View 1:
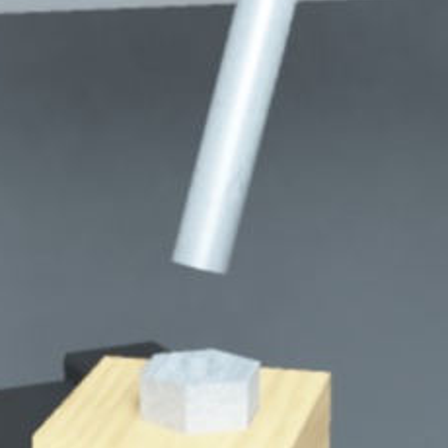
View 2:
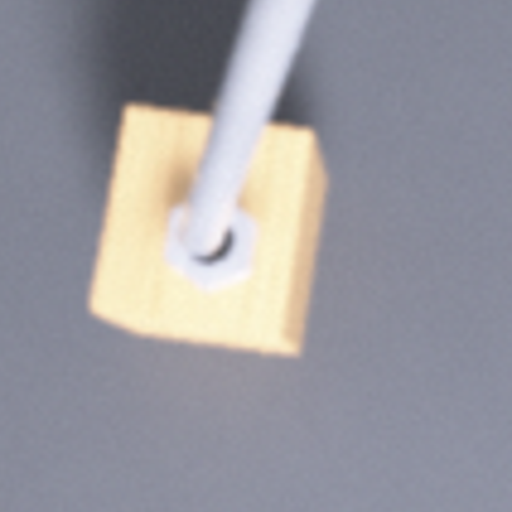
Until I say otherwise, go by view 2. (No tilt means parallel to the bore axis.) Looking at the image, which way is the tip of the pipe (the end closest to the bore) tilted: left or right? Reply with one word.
left
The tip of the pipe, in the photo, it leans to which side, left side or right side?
left
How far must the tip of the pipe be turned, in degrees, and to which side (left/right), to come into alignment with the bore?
13 degrees, right
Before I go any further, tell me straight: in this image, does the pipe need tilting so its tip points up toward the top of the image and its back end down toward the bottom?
Yes
